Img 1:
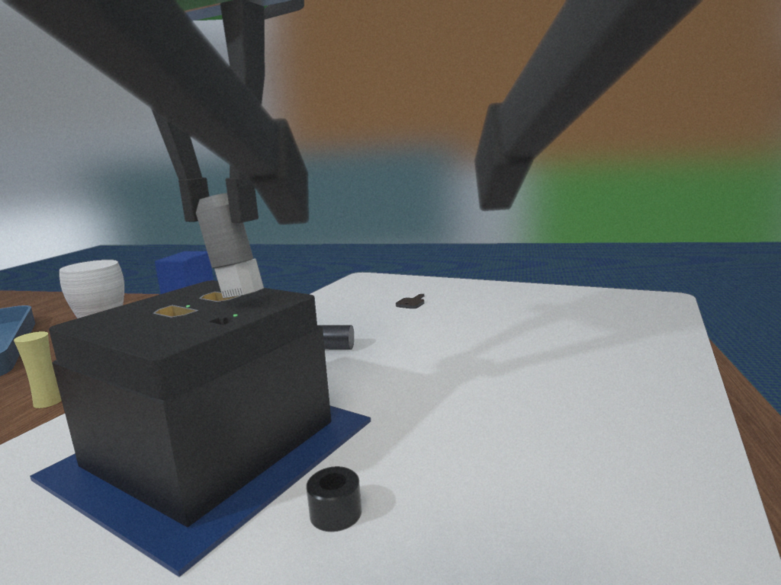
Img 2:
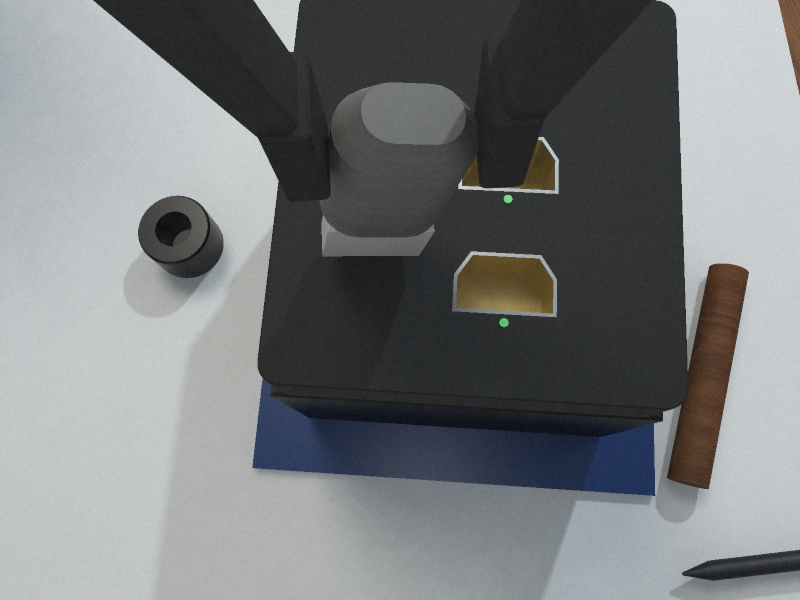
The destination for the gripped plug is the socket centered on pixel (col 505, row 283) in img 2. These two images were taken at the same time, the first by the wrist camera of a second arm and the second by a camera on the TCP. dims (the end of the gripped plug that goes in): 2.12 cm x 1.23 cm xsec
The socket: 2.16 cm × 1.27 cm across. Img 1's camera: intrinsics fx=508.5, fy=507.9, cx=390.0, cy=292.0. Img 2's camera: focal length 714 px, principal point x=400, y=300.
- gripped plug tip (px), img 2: x=369, y=229
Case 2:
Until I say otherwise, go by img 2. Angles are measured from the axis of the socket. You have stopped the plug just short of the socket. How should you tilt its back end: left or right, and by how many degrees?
Left, 11.5°
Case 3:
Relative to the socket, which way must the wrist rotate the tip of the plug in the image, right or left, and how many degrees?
Right, 11.5 degrees
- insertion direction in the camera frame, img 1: [0.05, 0.96, 0.28]
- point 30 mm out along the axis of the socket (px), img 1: x=210, y=246
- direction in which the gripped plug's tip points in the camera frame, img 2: [-0.17, 0.24, 0.96]
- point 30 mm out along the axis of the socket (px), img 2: x=522, y=239
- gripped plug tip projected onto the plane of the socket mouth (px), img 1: x=243, y=307
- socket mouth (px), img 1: x=218, y=296
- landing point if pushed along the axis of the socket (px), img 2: x=372, y=241
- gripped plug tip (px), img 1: x=241, y=293
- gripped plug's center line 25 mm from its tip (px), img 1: x=228, y=248
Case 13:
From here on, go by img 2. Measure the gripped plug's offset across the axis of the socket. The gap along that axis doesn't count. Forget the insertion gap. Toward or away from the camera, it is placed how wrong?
Too far away from the camera
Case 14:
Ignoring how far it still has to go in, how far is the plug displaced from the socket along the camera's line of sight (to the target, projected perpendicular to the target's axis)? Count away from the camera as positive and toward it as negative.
+8 mm
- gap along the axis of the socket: 8 mm
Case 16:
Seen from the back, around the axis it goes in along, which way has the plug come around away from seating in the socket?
Counterclockwise
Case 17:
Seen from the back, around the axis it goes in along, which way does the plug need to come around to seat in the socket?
Clockwise
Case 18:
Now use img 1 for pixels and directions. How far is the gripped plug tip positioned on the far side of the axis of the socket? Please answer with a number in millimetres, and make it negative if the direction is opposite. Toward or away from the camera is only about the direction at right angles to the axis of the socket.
-29
